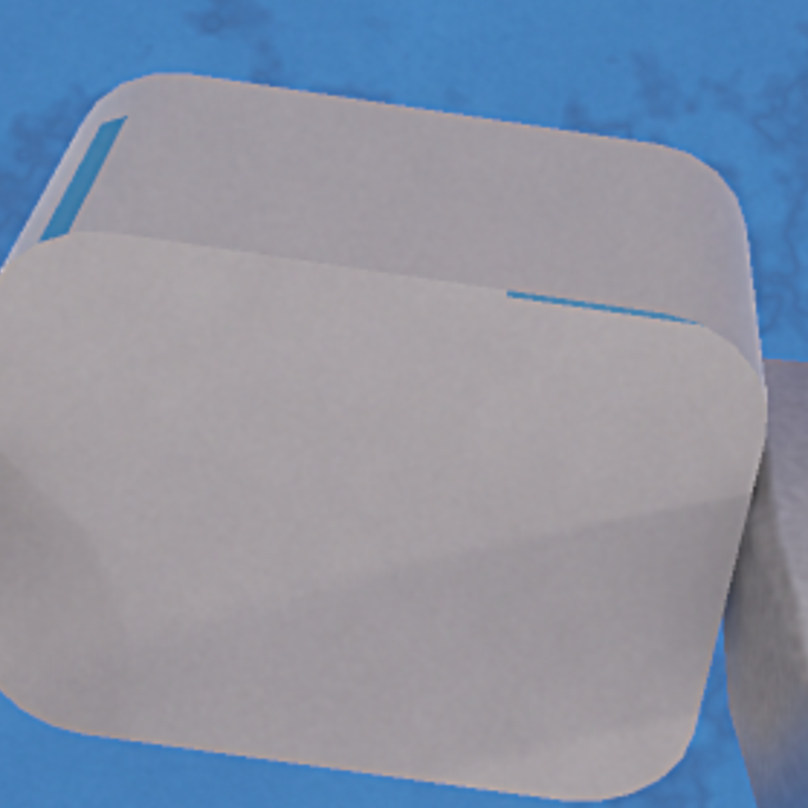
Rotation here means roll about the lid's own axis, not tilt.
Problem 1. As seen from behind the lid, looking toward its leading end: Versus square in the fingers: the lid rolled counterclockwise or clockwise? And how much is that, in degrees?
Clockwise, 3.6°

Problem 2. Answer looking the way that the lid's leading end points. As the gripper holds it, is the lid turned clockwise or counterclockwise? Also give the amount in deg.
Clockwise, 3.6°

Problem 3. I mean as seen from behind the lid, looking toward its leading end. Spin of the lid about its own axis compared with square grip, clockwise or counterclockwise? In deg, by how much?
Clockwise, 3.6°

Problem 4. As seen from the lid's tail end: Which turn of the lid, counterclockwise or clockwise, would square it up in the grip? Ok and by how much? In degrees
Counterclockwise, 3.6°
